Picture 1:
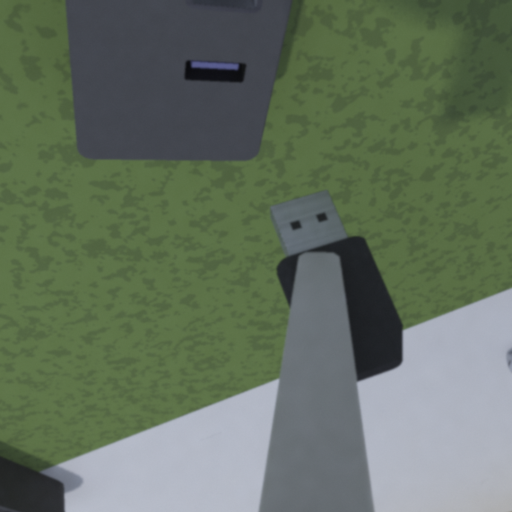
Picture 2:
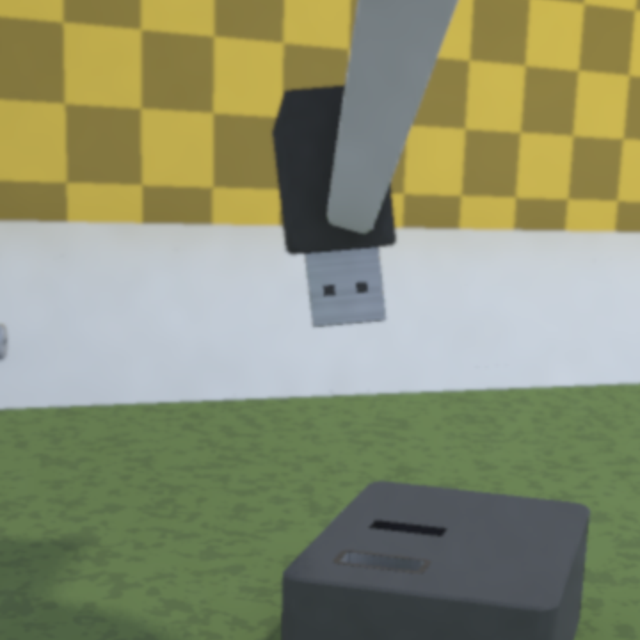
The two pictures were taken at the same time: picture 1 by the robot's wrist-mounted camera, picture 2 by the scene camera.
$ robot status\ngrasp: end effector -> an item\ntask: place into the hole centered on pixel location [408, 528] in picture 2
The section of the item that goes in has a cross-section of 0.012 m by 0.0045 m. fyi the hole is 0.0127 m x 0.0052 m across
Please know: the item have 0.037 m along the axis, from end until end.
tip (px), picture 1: [298, 202]
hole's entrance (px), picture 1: [215, 71]
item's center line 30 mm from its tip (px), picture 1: [354, 338]
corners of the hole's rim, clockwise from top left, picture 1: [185, 59], [246, 63], [243, 82], [183, 80]
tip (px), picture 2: [349, 324]
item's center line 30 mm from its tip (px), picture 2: [329, 136]
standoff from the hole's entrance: 33 mm
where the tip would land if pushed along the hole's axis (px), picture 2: [342, 514]
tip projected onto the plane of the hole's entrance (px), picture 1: [269, 86]

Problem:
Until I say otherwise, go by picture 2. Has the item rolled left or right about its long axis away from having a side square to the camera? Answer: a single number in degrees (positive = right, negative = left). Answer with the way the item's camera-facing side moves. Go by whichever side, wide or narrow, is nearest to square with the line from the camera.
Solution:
-2

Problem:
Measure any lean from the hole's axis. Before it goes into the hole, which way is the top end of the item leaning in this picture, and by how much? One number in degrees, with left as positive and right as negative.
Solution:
9°

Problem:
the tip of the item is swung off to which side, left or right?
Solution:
right

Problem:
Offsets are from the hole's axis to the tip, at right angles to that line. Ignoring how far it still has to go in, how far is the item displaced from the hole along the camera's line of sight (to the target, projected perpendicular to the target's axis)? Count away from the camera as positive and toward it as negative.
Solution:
+6 mm

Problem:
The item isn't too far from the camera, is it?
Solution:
Yes, it is.

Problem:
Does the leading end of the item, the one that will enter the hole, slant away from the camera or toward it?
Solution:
toward

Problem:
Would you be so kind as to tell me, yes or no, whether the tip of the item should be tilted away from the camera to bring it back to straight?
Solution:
Yes

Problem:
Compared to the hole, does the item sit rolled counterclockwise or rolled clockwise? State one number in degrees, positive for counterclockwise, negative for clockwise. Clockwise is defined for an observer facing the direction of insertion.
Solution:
13
